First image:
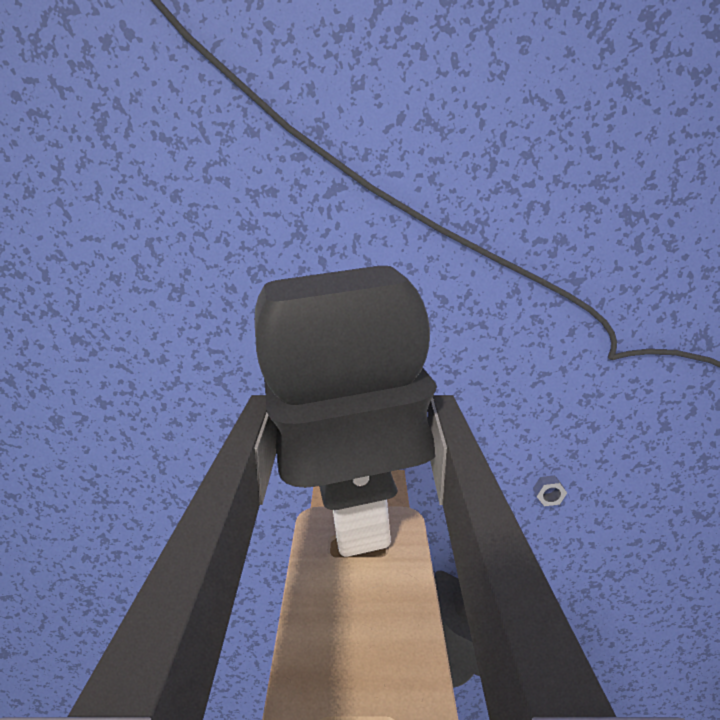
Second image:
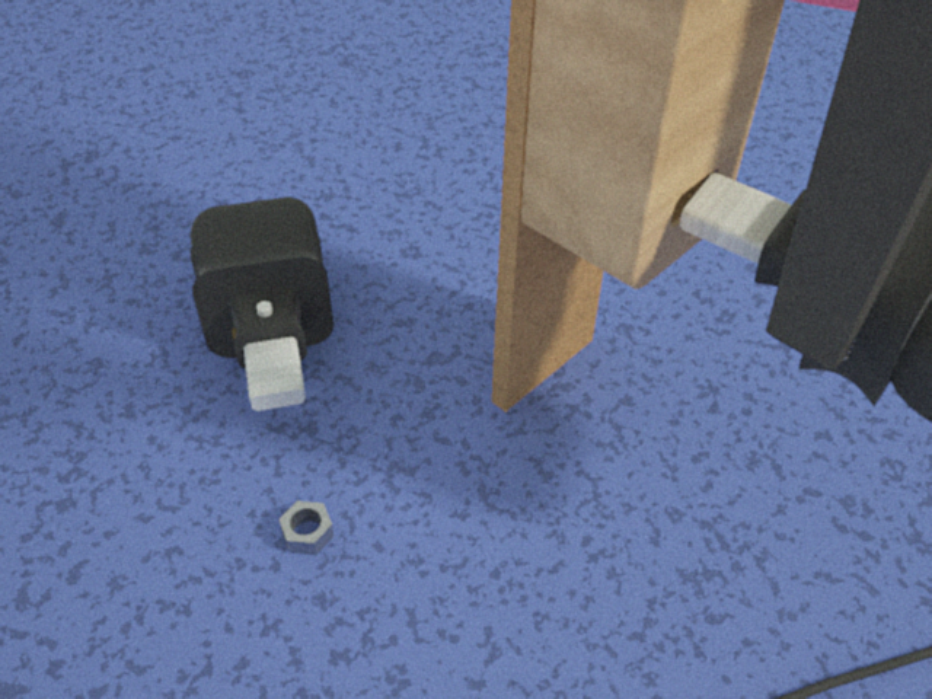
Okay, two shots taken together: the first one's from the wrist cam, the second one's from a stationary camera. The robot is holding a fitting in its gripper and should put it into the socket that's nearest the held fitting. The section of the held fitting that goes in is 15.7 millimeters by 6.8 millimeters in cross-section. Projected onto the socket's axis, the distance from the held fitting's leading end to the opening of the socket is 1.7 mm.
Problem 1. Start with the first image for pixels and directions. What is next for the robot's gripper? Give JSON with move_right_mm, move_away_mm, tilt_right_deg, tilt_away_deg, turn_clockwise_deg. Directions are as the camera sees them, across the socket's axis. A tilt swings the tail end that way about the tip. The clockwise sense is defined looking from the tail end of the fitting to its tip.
{"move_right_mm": -1.9, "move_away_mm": 1.3, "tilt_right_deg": 5, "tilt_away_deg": 0, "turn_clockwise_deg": 12}
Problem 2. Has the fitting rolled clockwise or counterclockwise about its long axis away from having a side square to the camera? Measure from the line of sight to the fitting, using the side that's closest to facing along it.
Counterclockwise
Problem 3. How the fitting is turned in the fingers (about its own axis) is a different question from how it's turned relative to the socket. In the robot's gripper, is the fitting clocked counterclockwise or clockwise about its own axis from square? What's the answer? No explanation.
Counterclockwise
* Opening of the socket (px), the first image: (358, 545)
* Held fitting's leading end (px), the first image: (364, 544)
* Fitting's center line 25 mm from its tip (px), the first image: (356, 475)
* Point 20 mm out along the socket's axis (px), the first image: (358, 491)
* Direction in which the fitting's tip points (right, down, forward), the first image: [0.09, 0.92, 0.39]
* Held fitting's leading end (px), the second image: (697, 200)
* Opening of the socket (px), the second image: (694, 198)
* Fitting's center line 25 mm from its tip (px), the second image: (796, 243)
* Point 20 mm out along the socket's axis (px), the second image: (768, 236)
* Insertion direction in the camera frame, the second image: [-0.72, -0.51, 0.47]
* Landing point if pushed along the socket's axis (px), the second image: (691, 197)
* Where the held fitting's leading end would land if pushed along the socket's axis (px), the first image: (364, 548)
